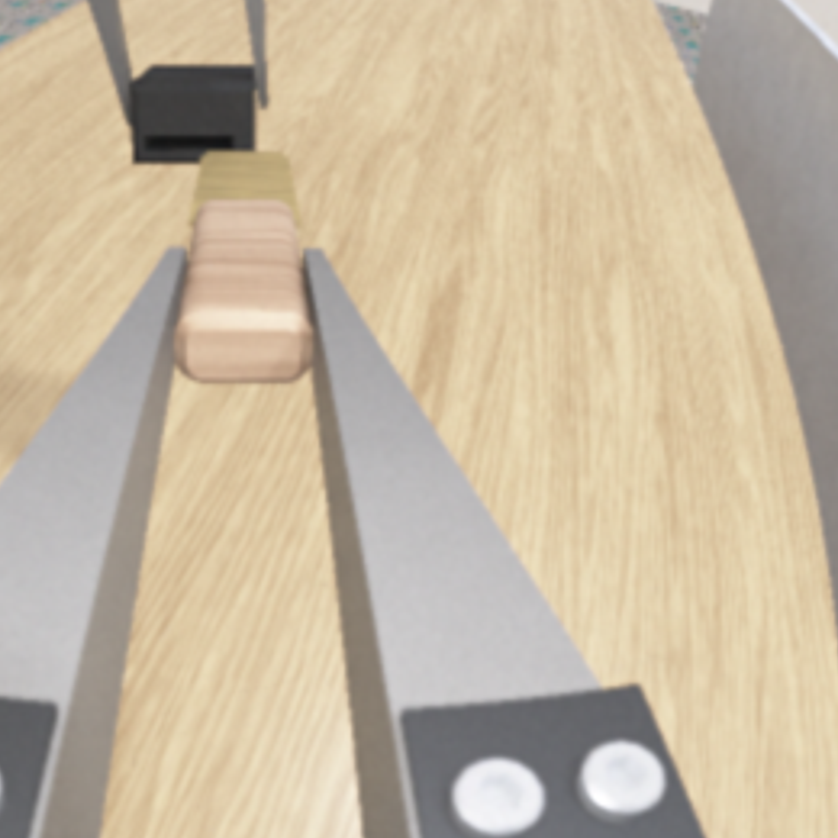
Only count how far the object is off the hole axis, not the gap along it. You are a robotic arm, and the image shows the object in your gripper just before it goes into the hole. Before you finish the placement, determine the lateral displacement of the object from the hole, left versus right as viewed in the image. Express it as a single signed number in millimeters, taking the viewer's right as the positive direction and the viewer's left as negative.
+18.0 mm
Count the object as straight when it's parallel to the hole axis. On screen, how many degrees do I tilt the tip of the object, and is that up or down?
2.1°, down
